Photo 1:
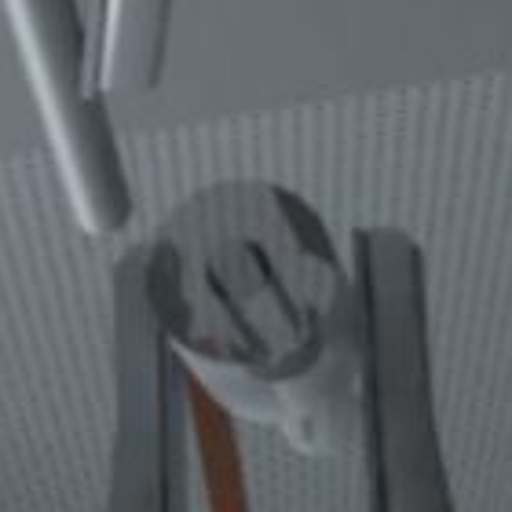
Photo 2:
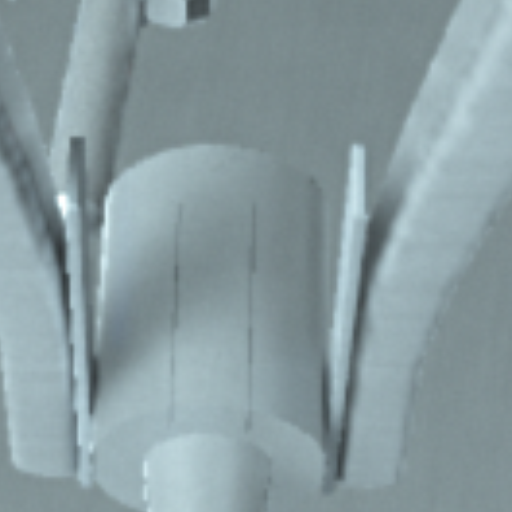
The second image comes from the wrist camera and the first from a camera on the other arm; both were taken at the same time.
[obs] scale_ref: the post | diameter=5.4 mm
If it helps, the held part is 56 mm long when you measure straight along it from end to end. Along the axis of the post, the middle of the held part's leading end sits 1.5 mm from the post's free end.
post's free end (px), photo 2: (69, 230)
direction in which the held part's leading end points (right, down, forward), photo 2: [0.05, -0.84, 0.53]
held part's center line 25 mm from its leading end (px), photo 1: (280, 341)
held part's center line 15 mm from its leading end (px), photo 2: (210, 377)
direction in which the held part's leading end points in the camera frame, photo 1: [-0.29, -0.40, -0.87]
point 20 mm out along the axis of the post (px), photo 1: (133, 304)
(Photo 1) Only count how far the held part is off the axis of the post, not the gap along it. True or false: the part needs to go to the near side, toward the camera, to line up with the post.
False
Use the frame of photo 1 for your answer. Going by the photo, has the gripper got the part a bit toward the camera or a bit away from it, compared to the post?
A bit toward the camera, 7.9 mm.
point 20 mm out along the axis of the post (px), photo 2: (32, 426)
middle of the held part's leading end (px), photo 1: (238, 269)
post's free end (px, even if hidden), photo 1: (105, 213)
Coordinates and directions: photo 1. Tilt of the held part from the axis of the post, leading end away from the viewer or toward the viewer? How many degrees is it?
7.2° toward
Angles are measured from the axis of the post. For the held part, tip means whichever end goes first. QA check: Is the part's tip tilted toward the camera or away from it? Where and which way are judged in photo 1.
The tip is tilted 7.2° toward the camera.
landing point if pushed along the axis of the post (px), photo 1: (236, 262)
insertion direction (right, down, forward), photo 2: [0.13, -0.75, 0.65]
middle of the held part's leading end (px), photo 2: (216, 210)
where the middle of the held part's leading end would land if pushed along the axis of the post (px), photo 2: (218, 196)
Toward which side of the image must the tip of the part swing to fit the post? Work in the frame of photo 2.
Right
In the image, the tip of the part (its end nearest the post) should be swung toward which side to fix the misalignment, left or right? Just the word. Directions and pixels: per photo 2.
right
